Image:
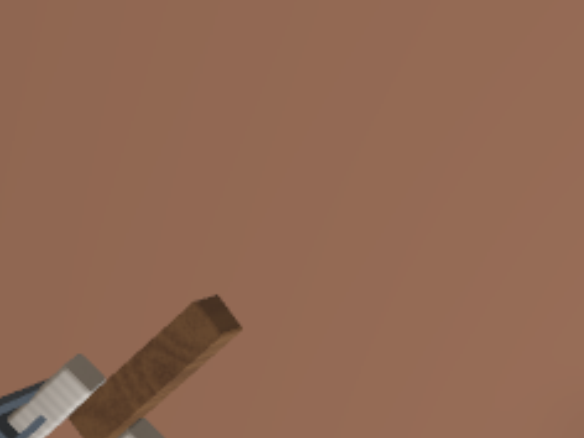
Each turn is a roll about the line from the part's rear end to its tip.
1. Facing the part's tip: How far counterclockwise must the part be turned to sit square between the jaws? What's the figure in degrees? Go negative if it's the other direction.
13

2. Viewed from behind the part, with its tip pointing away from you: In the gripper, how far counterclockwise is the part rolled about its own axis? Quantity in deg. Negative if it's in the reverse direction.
13

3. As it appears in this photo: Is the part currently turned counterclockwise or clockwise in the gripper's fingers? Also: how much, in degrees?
clockwise, 13°

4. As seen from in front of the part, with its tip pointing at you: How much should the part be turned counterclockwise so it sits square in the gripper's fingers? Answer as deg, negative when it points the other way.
13
